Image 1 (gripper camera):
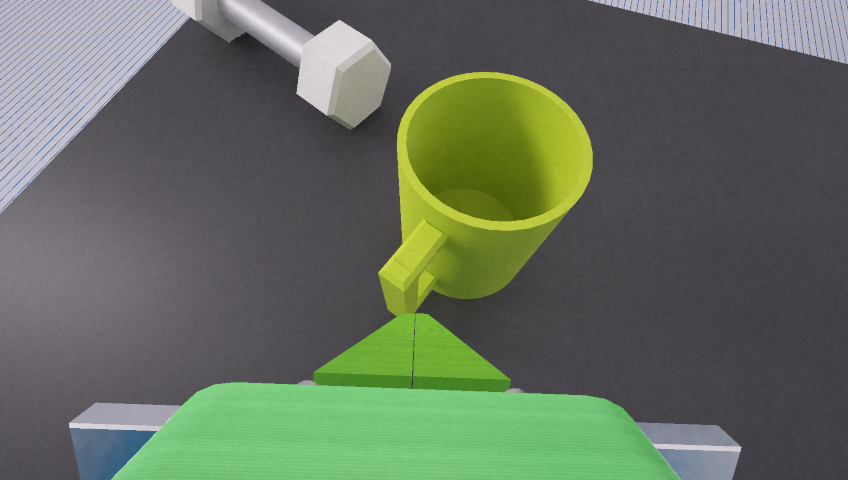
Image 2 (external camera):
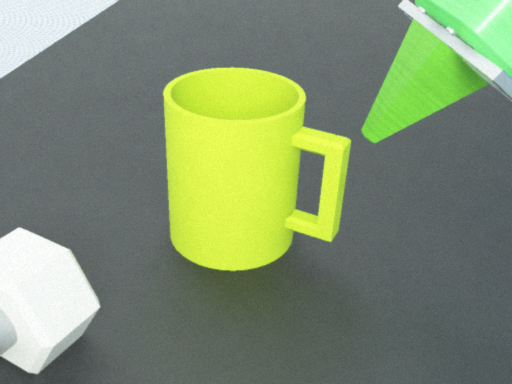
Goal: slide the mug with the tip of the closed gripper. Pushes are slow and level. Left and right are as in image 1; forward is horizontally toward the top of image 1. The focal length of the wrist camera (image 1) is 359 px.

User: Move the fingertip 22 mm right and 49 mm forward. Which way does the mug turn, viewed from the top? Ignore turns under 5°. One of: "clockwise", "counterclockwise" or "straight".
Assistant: straight
